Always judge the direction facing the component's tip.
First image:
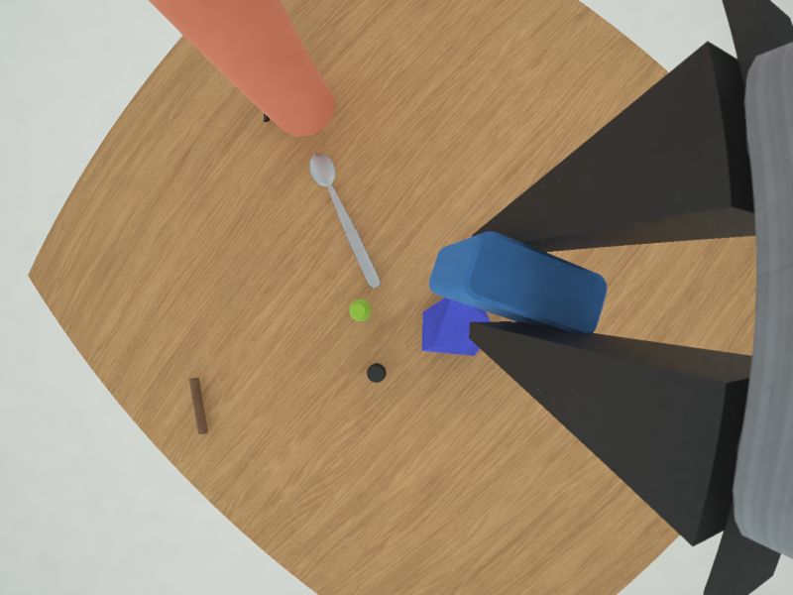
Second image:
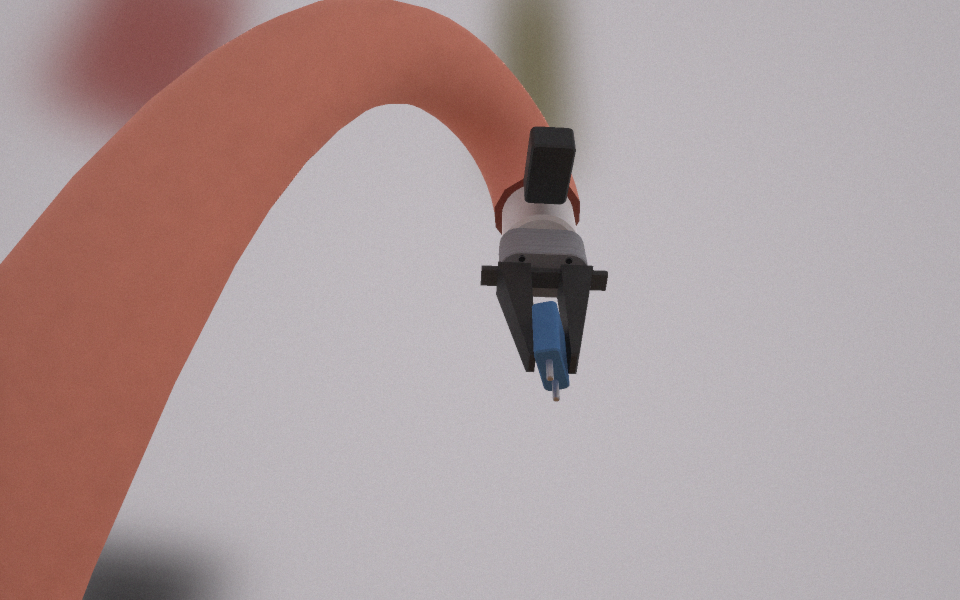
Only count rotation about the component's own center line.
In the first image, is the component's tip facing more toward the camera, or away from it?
away

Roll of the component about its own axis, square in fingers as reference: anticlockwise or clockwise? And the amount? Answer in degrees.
17 deg anticlockwise

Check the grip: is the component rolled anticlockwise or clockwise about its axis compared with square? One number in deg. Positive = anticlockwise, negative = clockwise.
17
